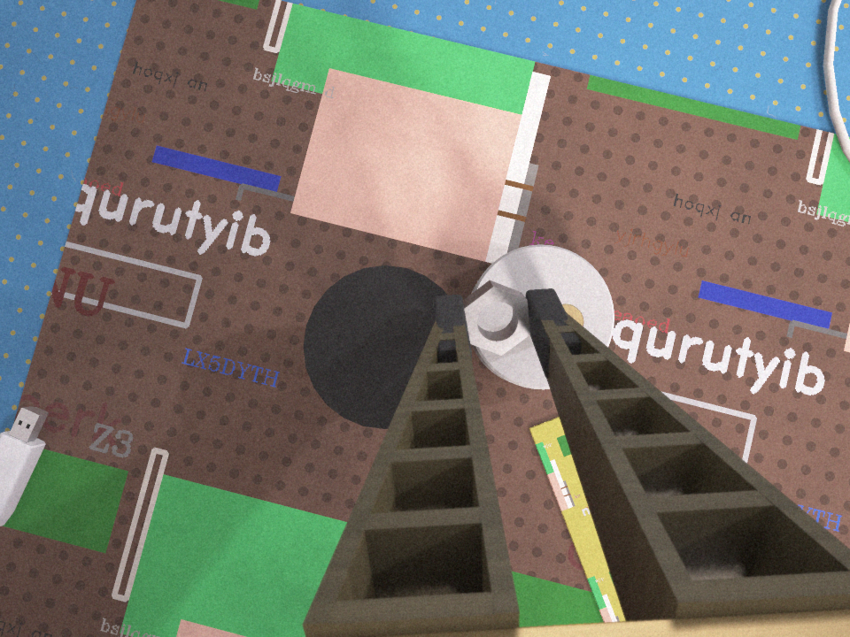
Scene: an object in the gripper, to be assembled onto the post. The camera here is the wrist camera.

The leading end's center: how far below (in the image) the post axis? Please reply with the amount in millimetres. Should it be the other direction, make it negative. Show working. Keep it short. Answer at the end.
Leading end at (493, 313), post at (566, 321)
Gap along the axis ≈ 3.6 mm
Pushed straight on, it lands at (492, 313)
Its miss has a component of 7.6 px toward the top of the picture
Scale that way ≈ 3.03 px/mm
Offset = 7.6 / 3.03 = 2.5 mm
=> -2.5

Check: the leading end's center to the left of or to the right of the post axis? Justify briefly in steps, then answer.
Leading end at (493, 313), post at (566, 321)
Gap along the axis ≈ 3.6 mm
Pushed straight on, it lands at (492, 313)
Its miss has a component of 74.3 px left
Scale that way ≈ 3.05 px/mm
Offset = 74.3 / 3.05 = 24.4 mm
=> Left

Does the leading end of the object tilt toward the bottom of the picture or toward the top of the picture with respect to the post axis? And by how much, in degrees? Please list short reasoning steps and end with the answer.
Leading end at (493, 313)
10 mm back along its center line: (497, 321)
If it were straight, that would be at (497, 310)
The difference has a component of 10.6 px toward the bottom of the picture
At about 3.27 px/mm, that's 10.6 / 3.27 = 3.2 mm
Its rear end leans asin(3.2 / 10) = 19° that way, so its leading end points toward the top of the picture
=> Up, 19°
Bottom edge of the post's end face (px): (566, 338)
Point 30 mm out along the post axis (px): (592, 315)
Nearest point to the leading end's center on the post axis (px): (569, 320)
